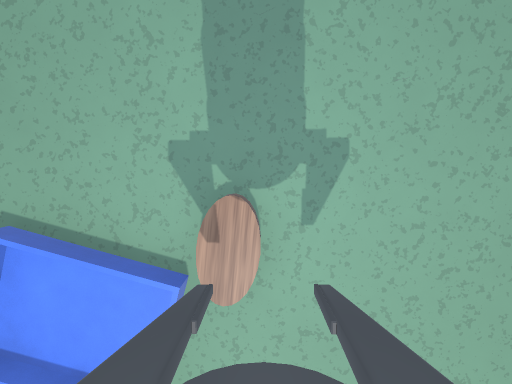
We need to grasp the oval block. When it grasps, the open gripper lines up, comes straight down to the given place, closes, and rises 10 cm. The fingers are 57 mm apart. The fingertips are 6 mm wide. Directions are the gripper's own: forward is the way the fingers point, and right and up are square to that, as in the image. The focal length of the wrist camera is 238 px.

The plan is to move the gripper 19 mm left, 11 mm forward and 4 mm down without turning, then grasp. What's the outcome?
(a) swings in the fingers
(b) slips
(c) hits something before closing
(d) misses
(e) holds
d

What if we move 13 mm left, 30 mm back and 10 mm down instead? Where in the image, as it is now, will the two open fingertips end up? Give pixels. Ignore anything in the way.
(171, 342) and (299, 343)

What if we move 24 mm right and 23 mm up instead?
(254, 249) and (357, 249)

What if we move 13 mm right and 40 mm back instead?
(224, 336) and (368, 337)

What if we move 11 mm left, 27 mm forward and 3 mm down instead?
(205, 274) and (288, 274)

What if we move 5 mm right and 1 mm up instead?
(221, 286) and (322, 286)

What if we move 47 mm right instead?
(296, 288) and (399, 288)

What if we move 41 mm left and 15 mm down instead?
(142, 313) and (241, 314)
